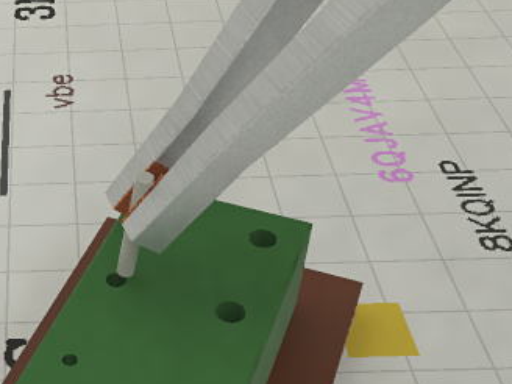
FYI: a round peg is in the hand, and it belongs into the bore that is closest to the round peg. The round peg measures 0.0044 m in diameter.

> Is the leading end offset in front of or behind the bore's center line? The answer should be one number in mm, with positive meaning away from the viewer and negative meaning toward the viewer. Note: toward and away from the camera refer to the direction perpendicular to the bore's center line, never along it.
1
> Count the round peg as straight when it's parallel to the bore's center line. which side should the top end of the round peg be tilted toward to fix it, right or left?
left
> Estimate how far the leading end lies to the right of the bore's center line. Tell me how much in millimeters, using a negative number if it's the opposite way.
2
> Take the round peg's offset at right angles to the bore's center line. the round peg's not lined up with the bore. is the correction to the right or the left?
to the left
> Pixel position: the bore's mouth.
(116, 279)
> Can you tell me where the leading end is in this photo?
(124, 272)
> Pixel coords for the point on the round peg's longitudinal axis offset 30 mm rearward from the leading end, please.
(145, 176)
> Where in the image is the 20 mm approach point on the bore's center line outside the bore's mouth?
(118, 218)
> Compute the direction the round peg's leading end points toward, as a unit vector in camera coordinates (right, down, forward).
[-0.09, 0.72, 0.69]
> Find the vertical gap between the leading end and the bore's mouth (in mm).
2 mm
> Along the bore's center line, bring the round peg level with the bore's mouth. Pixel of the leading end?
(124, 278)
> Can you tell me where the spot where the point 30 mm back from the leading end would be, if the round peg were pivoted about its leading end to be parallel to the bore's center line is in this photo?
(128, 175)
